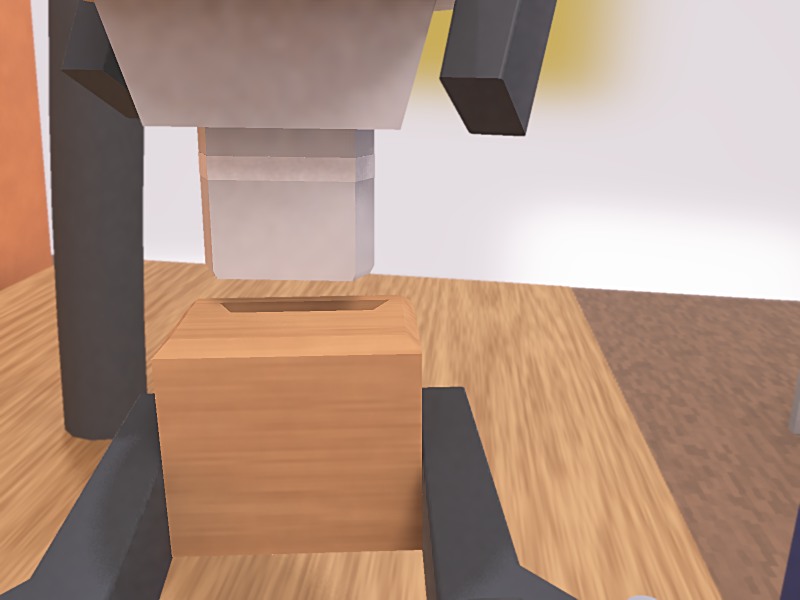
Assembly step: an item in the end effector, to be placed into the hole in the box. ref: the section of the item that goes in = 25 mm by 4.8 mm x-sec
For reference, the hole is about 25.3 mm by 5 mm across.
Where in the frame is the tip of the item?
x=287, y=275
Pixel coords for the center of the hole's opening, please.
x=303, y=306
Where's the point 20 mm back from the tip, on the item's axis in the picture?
x=282, y=135
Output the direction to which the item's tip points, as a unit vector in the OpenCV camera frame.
[-0.01, 0.96, 0.29]
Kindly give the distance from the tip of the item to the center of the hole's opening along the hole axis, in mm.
4.6
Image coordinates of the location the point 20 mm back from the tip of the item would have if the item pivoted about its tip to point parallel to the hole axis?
x=280, y=135
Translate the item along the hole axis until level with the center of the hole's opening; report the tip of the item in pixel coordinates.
x=288, y=306
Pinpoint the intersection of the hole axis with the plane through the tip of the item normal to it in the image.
x=302, y=275
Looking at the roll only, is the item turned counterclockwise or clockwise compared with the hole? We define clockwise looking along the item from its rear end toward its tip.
clockwise
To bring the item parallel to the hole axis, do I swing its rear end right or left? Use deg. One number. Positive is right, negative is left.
-1
